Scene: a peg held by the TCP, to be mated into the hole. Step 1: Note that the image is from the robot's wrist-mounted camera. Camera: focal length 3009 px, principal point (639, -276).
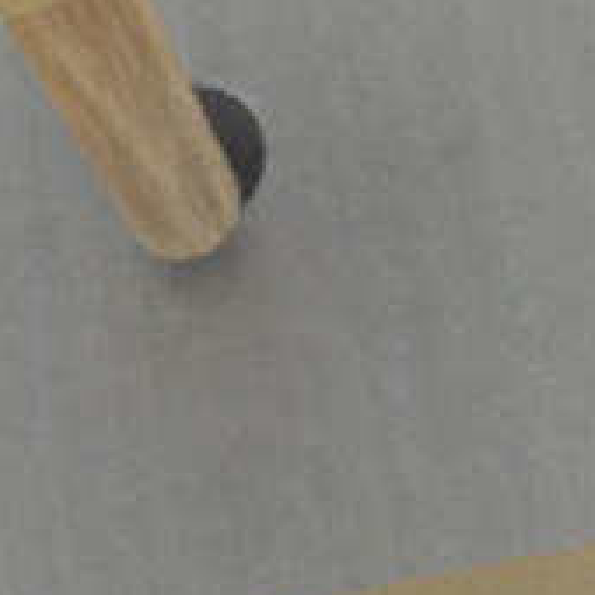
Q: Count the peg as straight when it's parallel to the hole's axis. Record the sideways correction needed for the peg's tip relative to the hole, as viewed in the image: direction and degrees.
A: Left, 3.6°
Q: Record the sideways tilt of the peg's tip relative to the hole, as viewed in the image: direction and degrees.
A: Right, 3.6°
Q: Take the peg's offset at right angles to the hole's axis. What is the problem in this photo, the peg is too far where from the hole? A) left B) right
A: A
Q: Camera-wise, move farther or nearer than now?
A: Farther
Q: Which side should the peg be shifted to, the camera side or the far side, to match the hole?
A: The far side, 3.1 mm.
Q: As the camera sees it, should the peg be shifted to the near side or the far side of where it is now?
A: the far side
